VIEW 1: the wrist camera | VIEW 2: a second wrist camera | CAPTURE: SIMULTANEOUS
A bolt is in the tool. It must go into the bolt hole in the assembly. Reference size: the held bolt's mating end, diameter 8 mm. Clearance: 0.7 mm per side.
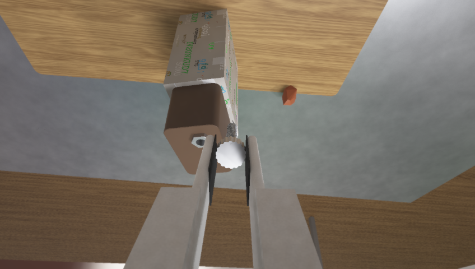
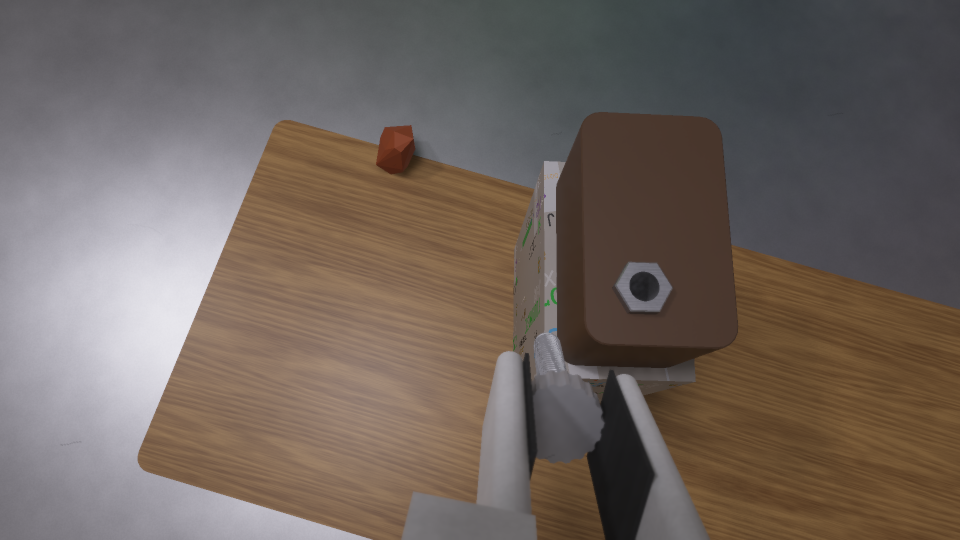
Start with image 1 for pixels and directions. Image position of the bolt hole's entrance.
[201, 142]
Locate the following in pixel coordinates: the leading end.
[232, 127]
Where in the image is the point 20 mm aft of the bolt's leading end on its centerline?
[231, 137]
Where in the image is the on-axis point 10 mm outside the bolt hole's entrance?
[200, 152]
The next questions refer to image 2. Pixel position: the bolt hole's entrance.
[644, 286]
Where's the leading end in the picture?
[546, 344]
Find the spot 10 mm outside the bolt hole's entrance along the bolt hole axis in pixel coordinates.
[654, 278]
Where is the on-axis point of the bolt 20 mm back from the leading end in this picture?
[551, 372]
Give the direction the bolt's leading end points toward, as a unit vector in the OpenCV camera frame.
[0.04, -0.25, 0.97]
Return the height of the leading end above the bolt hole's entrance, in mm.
2.0
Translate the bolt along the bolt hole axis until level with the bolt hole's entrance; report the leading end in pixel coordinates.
[545, 345]
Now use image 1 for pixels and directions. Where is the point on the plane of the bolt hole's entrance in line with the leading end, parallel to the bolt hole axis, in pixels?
[232, 125]
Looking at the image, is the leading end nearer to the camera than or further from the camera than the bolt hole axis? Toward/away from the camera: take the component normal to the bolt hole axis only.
Nearer
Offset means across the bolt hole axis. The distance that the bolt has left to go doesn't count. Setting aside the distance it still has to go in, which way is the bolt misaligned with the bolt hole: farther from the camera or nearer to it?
Nearer
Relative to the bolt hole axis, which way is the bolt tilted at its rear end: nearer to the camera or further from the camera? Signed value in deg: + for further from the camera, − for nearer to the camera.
-30.1
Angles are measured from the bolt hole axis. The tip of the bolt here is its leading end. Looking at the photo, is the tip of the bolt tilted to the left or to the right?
To the right.
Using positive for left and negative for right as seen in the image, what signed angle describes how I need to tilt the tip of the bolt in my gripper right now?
2.9°
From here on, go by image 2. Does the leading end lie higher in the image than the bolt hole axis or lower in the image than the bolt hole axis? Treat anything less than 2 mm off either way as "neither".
Lower
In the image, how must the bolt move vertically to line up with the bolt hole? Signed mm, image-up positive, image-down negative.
+18.4 mm
